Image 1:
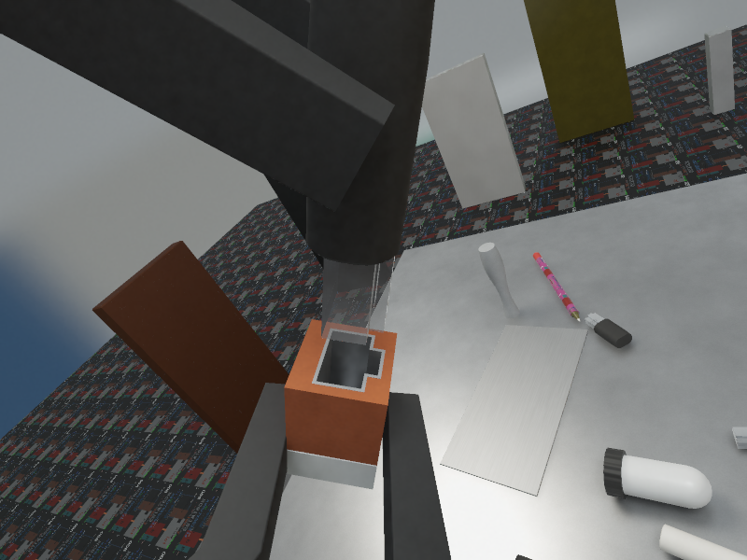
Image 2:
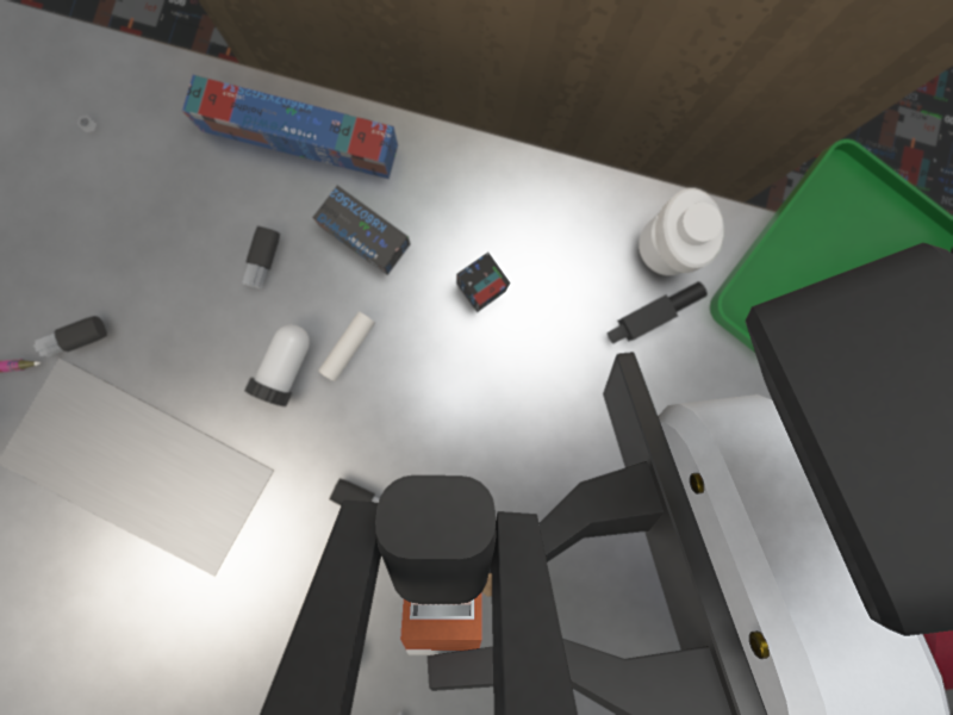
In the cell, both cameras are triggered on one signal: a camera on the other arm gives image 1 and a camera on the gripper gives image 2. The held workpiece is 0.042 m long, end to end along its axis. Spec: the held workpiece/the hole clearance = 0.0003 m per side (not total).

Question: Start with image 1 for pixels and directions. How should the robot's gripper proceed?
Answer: It's lined up and straight, so slide it straight in.
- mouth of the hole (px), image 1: [345, 357]
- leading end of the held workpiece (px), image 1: [350, 317]
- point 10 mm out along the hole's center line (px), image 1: [349, 311]
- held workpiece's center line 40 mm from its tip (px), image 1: [375, 19]
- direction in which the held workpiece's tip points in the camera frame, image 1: [-0.10, 0.82, 0.56]
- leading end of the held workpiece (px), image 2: [441, 587]
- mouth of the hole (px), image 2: [442, 597]
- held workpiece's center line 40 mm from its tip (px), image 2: [436, 520]
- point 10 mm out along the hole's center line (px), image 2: [441, 586]
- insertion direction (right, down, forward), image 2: [-0.03, 0.58, 0.81]
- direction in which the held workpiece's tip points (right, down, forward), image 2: [-0.03, 0.58, 0.81]
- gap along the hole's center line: 9 mm
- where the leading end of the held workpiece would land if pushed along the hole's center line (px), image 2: [442, 596]
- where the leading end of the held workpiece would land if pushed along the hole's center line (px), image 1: [346, 357]
